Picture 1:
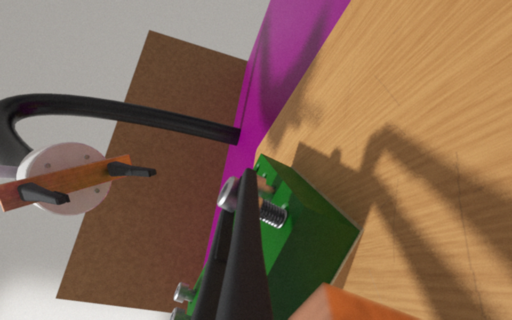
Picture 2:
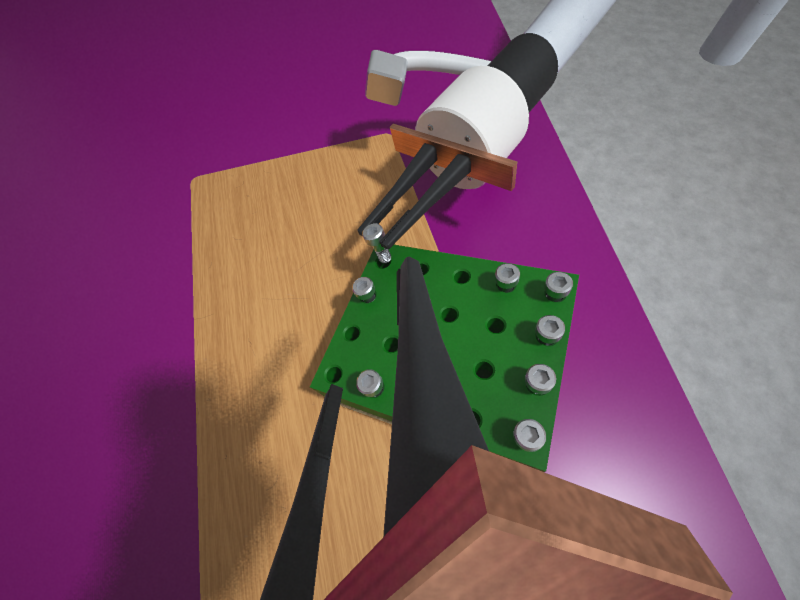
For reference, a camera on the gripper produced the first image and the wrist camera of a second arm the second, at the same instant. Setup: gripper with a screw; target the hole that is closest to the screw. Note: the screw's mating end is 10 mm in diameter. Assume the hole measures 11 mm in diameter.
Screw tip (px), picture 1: (281, 219)
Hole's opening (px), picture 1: (282, 215)
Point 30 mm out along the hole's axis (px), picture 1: (227, 192)
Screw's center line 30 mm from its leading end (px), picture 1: (228, 192)
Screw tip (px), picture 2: (385, 258)
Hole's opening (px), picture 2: (382, 261)
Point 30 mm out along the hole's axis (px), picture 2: (372, 237)
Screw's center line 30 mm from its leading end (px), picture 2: (372, 232)
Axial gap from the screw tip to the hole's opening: 0 mm
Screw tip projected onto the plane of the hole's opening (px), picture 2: (385, 258)
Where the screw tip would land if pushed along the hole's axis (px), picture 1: (282, 219)
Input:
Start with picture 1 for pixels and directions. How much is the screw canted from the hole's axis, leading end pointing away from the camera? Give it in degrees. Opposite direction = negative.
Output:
2
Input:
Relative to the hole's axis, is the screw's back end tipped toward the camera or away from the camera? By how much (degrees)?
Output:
Toward, 2°
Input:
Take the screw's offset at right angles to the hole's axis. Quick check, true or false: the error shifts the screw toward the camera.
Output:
True
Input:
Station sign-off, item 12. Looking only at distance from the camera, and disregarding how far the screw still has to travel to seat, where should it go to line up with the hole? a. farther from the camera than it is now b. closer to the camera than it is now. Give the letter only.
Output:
a
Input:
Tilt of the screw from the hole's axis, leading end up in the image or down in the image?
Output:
Down
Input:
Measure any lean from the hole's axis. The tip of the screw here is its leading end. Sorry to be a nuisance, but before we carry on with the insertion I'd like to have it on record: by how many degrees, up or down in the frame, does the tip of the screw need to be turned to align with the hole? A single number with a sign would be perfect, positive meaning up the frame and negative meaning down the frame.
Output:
+4°
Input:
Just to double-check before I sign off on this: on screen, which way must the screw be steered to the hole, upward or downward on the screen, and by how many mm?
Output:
Upward, 2 mm
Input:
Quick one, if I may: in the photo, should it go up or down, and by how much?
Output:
Up, 2 mm
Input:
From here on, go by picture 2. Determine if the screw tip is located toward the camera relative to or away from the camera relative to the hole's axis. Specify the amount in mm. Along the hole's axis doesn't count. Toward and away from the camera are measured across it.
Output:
Away, 2 mm
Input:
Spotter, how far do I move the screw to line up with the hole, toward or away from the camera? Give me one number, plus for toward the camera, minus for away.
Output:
+2 mm
